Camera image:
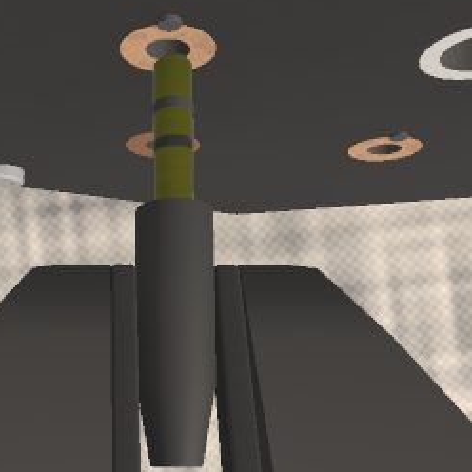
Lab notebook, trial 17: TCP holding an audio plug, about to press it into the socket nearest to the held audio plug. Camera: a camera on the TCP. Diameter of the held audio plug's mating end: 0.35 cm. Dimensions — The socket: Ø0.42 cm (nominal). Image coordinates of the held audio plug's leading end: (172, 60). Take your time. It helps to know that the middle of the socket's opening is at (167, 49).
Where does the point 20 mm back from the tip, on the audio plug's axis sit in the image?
(174, 278)
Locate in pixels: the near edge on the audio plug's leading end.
(172, 53)
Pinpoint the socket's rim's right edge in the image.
(190, 49)
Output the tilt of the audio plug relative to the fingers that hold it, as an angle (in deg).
21.4°
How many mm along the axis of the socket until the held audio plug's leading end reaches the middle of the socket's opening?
1 mm
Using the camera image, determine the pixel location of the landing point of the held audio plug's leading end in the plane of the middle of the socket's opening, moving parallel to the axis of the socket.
(172, 48)
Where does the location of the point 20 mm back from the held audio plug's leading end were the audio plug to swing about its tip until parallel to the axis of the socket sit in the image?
(164, 282)
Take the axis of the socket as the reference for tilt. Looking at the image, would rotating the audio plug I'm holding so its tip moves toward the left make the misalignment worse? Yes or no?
Yes
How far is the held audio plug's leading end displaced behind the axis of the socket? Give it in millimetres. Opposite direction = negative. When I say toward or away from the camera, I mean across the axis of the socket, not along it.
0
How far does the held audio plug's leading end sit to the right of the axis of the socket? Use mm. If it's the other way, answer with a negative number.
0
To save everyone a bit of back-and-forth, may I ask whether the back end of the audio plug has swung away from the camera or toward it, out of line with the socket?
Toward
